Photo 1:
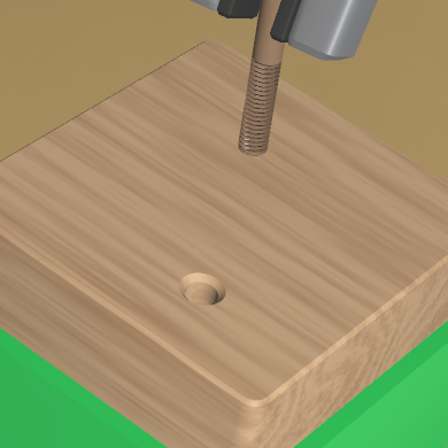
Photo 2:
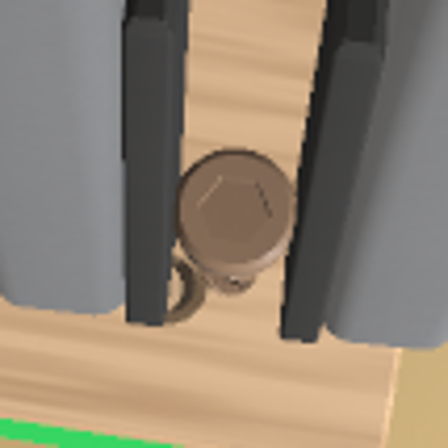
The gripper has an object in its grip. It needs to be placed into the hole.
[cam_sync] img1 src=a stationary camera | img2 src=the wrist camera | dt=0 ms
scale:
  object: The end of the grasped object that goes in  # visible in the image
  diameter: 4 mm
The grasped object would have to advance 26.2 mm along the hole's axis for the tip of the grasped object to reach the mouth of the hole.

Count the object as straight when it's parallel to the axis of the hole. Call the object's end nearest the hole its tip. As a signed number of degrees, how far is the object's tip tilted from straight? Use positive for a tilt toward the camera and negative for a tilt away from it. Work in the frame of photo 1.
+6°
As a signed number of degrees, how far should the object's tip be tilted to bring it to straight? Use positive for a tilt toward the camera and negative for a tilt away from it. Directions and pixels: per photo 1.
-6°
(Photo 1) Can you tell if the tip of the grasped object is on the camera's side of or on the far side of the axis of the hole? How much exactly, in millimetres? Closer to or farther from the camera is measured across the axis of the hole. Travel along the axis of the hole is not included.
0 mm
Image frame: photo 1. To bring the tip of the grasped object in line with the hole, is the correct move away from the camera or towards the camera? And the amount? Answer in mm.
0 mm
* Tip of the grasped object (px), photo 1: (252, 148)
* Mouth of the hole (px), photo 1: (202, 288)
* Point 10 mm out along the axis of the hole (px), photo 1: (214, 235)
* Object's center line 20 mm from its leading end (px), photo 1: (274, 13)
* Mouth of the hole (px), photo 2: (166, 283)
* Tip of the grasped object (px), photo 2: (228, 266)
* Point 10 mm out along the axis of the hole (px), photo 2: (175, 280)
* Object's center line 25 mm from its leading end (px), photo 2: (234, 212)
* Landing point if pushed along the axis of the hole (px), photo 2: (196, 277)
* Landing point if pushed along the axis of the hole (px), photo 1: (218, 294)
